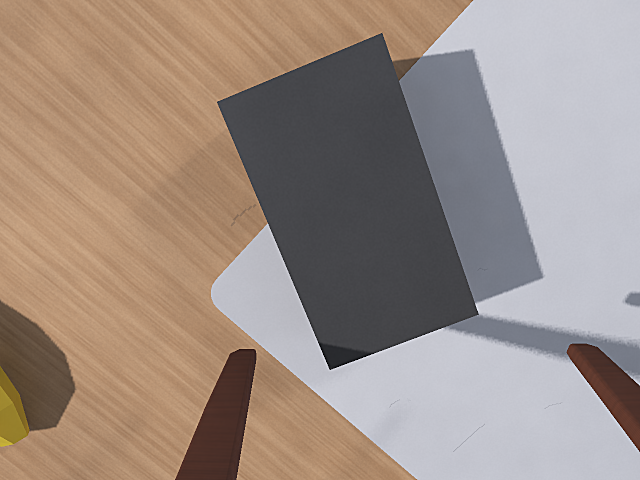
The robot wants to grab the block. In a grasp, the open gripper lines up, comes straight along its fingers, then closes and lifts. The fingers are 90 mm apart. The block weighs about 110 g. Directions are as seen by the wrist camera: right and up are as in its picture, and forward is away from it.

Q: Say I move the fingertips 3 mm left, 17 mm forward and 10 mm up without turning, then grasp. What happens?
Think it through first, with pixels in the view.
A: Open fingertips: (255, 310) and (526, 306)
Their height above the table: 17 mm
Way in: clear.
The fingers overlap it by 14 mm from their tips.
They meet a corner or a slope.
That's too steep for friction to hold.
Answer: It slips out as the fingers close.

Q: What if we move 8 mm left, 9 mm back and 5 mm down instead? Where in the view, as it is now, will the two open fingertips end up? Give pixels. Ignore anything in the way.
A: (221, 384) and (561, 379)

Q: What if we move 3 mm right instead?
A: (267, 353) and (578, 348)

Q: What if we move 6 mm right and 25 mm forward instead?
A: (285, 332) and (539, 328)
